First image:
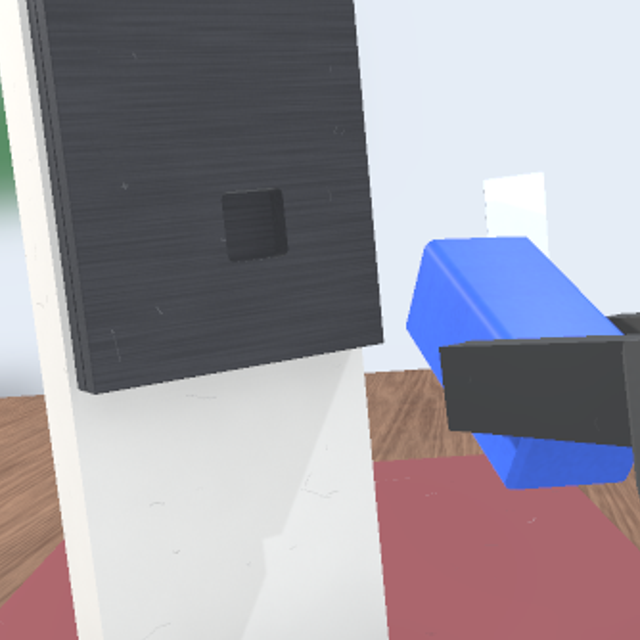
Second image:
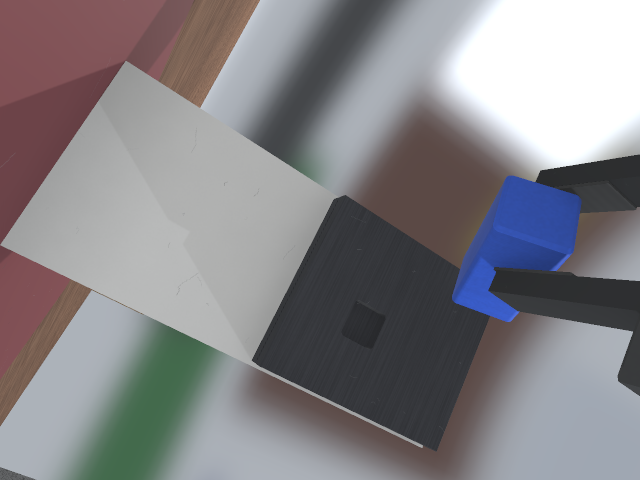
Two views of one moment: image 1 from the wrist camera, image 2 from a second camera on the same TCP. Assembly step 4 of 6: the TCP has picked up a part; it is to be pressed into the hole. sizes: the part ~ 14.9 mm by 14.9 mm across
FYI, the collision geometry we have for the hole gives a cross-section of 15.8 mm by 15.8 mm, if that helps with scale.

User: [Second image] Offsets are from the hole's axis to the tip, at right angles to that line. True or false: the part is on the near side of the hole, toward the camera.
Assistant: True

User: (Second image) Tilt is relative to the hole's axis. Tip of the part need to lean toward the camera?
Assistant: Yes

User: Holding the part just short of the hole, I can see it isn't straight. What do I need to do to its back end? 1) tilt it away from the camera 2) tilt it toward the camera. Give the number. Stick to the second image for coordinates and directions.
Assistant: 1

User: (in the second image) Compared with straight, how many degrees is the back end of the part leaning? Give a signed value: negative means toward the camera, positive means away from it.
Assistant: -25°

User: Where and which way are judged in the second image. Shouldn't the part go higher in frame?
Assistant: No

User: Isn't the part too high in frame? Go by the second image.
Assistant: Yes

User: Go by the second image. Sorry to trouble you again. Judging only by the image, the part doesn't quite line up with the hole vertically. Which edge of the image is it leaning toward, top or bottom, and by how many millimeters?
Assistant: Top, 17 mm

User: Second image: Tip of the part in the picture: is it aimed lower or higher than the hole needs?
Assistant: lower

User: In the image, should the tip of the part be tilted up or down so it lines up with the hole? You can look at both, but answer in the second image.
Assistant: up

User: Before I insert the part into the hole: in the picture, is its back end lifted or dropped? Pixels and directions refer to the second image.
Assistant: Lifted
